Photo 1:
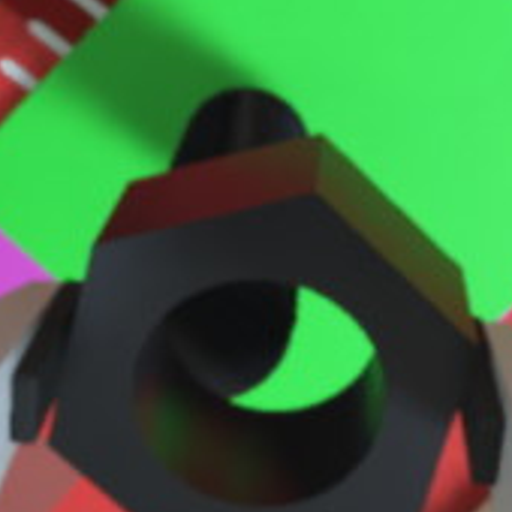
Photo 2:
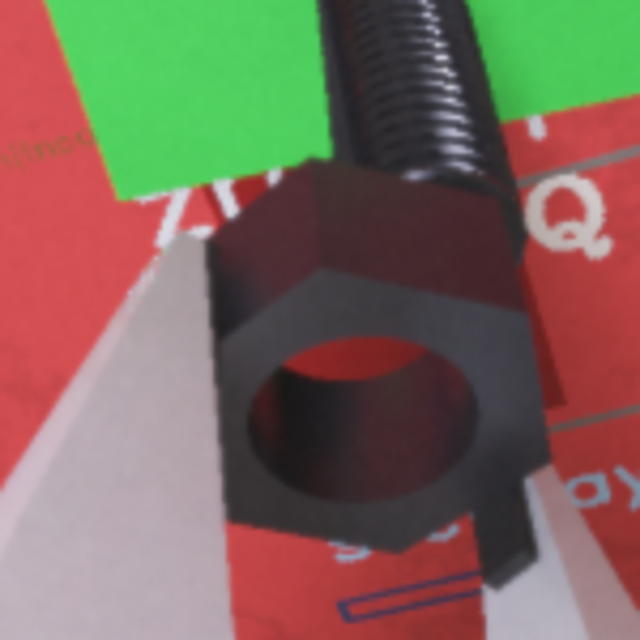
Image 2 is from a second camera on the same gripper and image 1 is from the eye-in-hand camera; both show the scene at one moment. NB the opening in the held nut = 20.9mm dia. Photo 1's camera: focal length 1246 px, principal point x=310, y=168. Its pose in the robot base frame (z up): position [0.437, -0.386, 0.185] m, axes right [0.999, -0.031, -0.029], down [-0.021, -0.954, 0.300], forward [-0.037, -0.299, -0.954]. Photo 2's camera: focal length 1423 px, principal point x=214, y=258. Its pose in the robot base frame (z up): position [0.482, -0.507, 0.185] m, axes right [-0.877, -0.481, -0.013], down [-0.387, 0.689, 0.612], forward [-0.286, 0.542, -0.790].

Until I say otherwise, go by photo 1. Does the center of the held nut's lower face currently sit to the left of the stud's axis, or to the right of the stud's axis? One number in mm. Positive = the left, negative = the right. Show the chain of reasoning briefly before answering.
Leading end at x=272, y=311, stud at x=201, y=321
Gap along the axis ≈ 8.7 mm
Pushed straight on, it lands at x=277, y=276
Its miss has a component of 65.5 px to the right
Scale that way ≈ 9.77 px/mm
Offset = 65.5 / 9.77 = 6.7 mm
Final answer: -6.7
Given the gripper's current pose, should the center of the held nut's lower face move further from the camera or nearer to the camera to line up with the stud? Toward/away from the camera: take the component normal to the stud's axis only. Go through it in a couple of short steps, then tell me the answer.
Photo 1: leading end at x=272, y=311, stud at x=201, y=321
Photo 2: leading end at x=349, y=303, stud at x=434, y=247
Let g be the gap along the axis, d the offset away from photo 1's camera, and s the offset to the right in photo 1
s ≈ 6.7 mm
In photo 1 it looks -2.6 mm out along the axis: 0.43 g + 0.9 d - 0.05 s = -2.6
In photo 2 it looks 4.0 mm out along the axis: 0.62 g - 0.44 d - 0.65 s = 4.0
Solving: g = 8.7 mm, d = -6.7 mm
Final answer: Further
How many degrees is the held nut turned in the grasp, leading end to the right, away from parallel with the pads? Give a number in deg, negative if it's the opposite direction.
1
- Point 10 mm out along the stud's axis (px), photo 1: x=189, y=365
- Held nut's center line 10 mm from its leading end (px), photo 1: x=264, y=358
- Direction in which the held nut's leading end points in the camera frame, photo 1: [0.04, -0.30, 0.95]
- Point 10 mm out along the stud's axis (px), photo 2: x=445, y=309
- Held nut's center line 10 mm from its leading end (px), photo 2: x=356, y=371
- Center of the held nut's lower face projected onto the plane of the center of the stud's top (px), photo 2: x=343, y=249
